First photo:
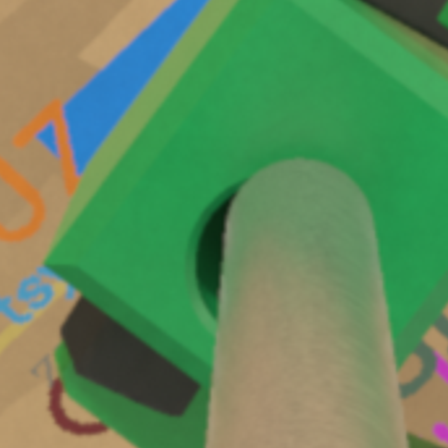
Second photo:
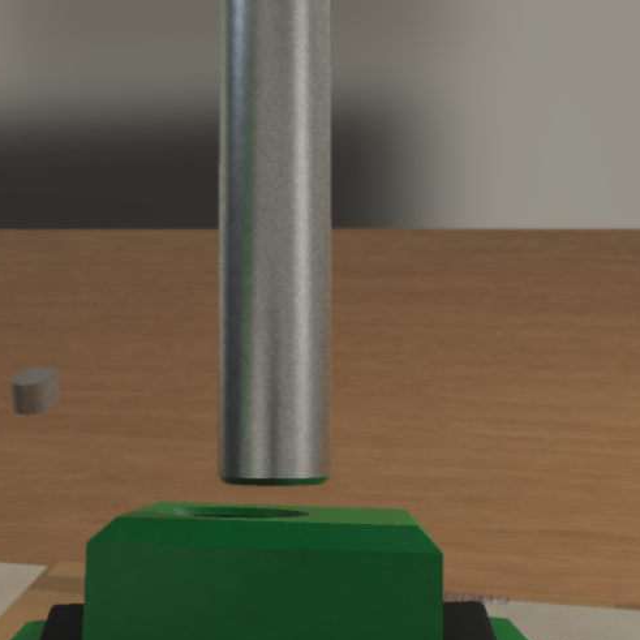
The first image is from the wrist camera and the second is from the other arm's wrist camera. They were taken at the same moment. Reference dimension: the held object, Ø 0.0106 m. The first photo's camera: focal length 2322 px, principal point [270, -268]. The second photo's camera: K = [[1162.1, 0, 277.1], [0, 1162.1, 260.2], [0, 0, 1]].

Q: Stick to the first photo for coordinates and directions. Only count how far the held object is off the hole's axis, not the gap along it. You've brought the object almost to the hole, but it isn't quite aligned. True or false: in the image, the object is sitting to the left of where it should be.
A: False
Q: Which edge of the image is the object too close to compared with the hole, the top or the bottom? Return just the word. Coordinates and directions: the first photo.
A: top
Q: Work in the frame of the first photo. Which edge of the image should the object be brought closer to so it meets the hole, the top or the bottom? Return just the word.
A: bottom
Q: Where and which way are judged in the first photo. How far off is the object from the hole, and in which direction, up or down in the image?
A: 3.4 mm up
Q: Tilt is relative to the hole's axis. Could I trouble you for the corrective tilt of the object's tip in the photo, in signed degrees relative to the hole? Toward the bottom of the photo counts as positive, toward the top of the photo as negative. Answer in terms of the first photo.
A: +2°
